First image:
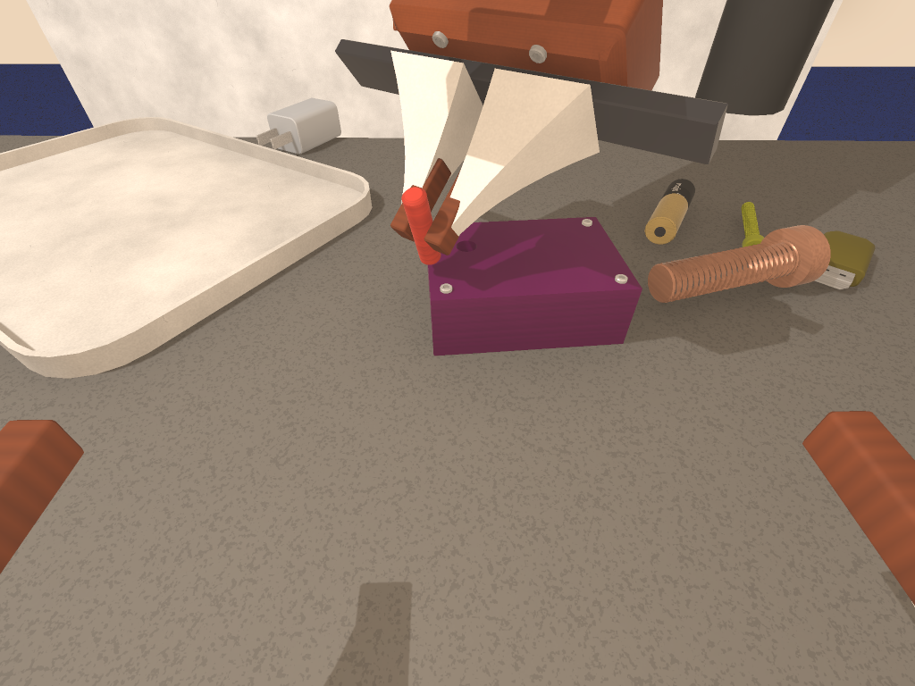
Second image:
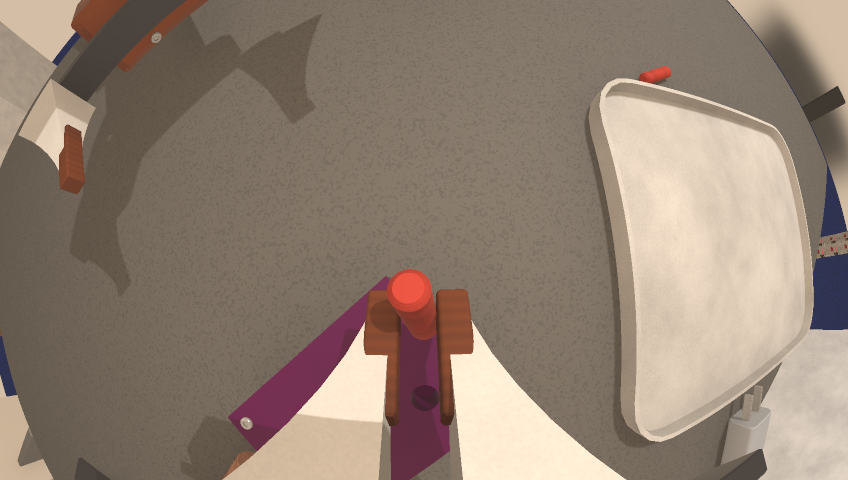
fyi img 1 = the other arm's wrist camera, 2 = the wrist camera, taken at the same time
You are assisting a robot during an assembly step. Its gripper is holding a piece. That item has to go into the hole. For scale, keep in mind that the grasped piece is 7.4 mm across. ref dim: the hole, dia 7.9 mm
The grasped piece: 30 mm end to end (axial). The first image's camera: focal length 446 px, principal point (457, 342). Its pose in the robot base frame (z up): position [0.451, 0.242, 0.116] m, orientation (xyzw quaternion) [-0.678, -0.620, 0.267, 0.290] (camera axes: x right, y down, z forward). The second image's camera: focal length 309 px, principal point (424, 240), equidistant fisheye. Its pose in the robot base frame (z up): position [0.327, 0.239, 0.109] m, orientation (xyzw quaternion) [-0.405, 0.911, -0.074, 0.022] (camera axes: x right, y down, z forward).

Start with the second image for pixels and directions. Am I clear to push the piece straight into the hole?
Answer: Not yet. Tilt the piece's back end 6° right and 19° down in the image, pivoting on its tip. Move the piece 21.4 mm down in the image. Then guide it straight in.
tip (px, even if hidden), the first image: (430, 258)
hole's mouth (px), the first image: (466, 246)
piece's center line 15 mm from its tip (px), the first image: (422, 228)
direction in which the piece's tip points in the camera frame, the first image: [0.12, 0.45, 0.88]
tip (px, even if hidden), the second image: (424, 326)
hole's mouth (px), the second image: (424, 398)
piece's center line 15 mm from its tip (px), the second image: (417, 311)
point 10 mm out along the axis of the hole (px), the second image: (425, 411)
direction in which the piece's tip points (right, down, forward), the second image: [0.09, 0.47, 0.88]
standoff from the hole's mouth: 5.7 mm
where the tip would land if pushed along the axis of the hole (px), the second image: (423, 323)
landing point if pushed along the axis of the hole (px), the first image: (431, 272)

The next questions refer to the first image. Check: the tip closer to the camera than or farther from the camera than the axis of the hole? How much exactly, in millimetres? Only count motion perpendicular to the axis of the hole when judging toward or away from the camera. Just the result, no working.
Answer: 17.0 mm closer

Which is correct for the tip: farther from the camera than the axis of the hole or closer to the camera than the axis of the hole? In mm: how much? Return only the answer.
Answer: 17.0 mm closer
